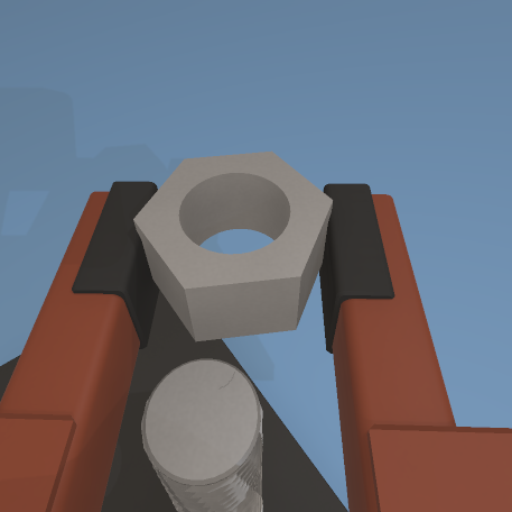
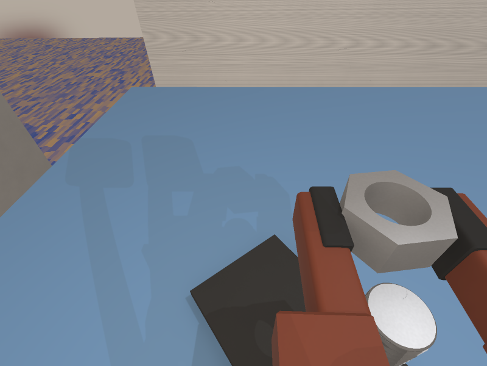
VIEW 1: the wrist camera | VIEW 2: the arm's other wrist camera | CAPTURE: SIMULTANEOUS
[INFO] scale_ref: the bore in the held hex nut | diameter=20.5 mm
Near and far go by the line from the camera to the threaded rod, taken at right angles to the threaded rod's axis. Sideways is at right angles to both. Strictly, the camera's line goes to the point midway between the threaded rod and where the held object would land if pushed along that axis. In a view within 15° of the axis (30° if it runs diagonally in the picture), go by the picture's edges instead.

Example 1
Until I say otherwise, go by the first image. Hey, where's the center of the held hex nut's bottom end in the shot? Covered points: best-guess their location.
(238, 265)
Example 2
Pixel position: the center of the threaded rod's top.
(201, 414)
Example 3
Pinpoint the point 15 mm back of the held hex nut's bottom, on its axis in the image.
(235, 217)
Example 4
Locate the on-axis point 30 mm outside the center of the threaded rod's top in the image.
(177, 317)
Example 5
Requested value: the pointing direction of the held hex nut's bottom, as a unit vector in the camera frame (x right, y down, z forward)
[0.02, 0.74, 0.67]
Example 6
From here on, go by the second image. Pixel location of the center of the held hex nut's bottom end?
(378, 232)
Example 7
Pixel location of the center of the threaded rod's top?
(400, 313)
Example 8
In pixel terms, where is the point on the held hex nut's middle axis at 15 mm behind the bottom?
(394, 205)
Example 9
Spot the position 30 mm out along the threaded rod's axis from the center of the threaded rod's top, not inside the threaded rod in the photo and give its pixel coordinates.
(459, 260)
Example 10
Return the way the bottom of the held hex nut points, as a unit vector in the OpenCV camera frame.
[0.02, 0.74, 0.67]
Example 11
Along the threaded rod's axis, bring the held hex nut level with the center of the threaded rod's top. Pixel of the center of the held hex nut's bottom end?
(378, 232)
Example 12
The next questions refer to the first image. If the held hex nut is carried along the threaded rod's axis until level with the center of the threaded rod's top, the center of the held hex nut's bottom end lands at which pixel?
(238, 266)
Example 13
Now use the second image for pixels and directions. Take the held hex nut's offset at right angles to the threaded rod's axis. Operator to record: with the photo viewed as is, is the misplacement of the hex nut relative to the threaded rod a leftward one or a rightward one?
Leftward
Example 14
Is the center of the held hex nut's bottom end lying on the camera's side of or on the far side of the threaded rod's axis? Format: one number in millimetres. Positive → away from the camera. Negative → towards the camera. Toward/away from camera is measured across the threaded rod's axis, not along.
23
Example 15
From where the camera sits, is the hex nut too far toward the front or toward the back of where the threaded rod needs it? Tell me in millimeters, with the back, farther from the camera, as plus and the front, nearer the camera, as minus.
+23 mm
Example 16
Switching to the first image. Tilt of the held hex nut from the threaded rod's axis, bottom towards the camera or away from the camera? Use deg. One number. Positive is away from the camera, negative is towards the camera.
-0.3
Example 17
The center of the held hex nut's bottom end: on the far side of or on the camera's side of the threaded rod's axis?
far side
